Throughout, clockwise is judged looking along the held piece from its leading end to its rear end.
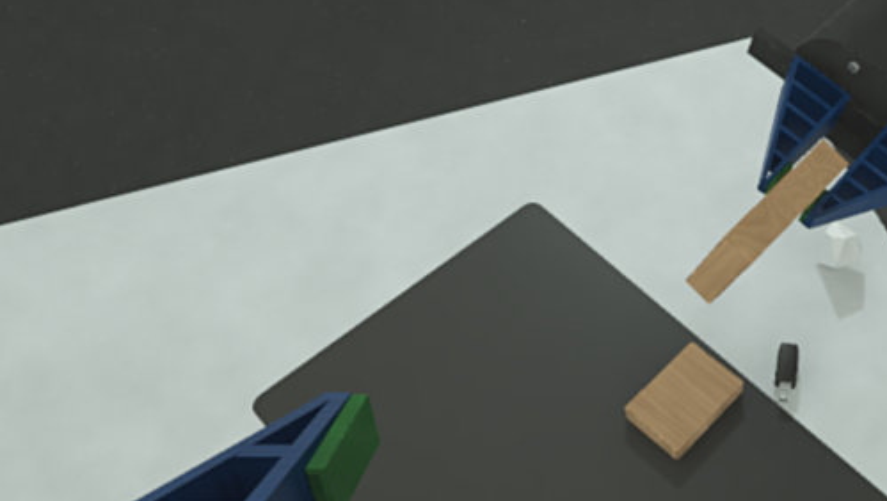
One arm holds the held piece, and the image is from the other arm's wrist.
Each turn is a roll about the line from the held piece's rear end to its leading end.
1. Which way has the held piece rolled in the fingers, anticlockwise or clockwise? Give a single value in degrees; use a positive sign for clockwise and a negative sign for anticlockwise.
9.9
